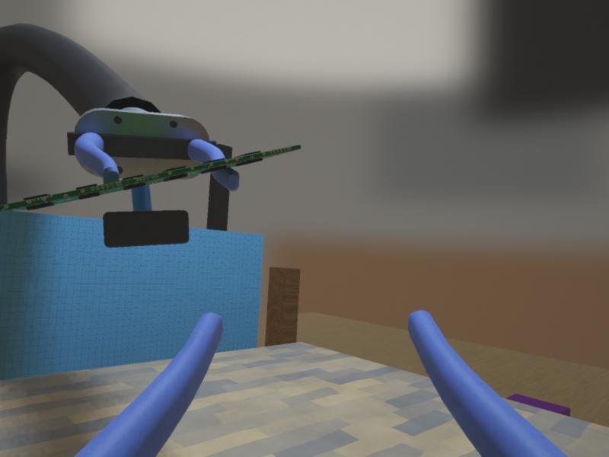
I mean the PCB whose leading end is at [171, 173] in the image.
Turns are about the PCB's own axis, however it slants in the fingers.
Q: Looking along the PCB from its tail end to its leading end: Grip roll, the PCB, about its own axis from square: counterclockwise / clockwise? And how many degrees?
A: clockwise, 13°

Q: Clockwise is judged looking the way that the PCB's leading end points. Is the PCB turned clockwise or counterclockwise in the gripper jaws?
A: clockwise

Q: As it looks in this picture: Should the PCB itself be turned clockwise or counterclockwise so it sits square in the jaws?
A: clockwise

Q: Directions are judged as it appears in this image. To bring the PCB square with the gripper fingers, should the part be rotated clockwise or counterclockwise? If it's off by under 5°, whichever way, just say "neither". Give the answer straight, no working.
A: clockwise
